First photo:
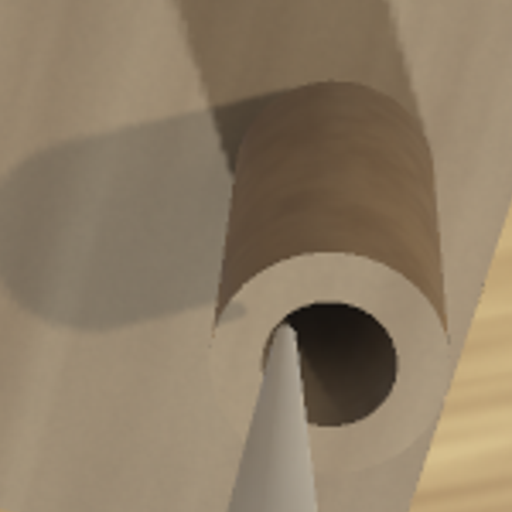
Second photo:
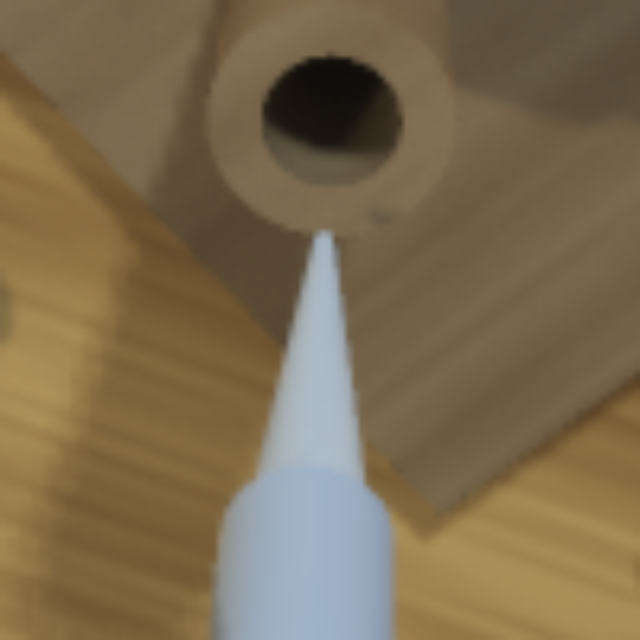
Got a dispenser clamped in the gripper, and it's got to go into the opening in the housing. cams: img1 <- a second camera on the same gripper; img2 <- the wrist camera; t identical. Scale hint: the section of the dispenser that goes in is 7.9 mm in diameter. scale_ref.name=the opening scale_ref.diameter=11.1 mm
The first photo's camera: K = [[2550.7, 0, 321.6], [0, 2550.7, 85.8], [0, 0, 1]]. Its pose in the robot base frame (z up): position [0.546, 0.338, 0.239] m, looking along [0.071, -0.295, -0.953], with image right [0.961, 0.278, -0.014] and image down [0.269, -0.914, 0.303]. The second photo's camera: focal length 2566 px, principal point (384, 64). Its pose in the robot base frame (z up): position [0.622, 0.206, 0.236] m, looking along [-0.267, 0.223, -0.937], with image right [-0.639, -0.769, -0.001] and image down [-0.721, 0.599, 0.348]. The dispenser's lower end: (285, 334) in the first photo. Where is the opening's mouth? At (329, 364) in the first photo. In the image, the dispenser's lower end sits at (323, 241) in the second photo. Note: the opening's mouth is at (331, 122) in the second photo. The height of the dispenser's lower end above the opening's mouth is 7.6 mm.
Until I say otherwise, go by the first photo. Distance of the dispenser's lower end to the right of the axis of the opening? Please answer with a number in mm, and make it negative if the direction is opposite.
-3.6
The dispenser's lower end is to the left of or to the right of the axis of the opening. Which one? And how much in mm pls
3.6 mm left
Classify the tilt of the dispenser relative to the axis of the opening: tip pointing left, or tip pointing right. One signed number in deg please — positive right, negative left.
0
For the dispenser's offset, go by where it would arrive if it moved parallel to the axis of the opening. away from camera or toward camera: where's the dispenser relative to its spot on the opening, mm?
toward camera, 5.7 mm
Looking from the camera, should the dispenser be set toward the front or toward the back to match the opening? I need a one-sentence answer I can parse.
It should be set toward the back.
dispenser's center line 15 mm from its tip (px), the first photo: (279, 417)
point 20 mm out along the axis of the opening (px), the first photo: (326, 475)
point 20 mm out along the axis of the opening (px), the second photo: (325, 226)
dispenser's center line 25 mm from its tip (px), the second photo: (314, 395)
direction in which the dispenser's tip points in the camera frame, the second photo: [0.00, -0.35, 0.94]
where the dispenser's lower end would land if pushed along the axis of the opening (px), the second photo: (325, 201)
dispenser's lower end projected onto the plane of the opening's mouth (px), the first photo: (287, 297)
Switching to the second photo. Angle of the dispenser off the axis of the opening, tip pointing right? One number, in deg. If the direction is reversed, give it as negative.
0
